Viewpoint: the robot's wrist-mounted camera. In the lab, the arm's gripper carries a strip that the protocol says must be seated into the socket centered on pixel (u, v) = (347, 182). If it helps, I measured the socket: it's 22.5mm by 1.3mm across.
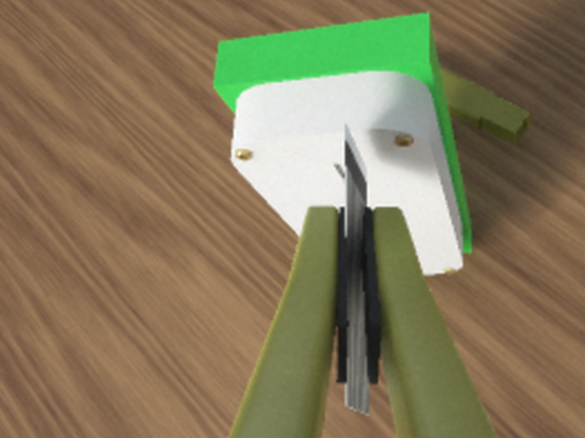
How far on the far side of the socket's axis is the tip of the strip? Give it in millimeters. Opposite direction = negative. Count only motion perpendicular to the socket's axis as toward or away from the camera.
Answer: -25.5
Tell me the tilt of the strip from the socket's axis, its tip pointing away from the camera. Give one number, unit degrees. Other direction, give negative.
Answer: 0
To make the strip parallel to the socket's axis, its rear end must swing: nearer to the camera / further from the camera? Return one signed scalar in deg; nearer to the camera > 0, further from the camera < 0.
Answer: 0
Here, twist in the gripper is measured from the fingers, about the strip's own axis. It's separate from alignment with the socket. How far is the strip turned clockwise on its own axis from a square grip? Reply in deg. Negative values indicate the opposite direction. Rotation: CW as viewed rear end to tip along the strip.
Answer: -14
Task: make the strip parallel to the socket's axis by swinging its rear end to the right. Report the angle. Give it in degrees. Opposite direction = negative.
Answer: -2
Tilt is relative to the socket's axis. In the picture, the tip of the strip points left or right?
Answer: left
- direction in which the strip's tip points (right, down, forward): [0.00, -0.94, 0.35]
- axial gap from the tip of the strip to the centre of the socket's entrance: 2.9 mm
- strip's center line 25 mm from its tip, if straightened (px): x=352, y=251
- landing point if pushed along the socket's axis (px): x=356, y=136
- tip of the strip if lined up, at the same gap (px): x=346, y=192
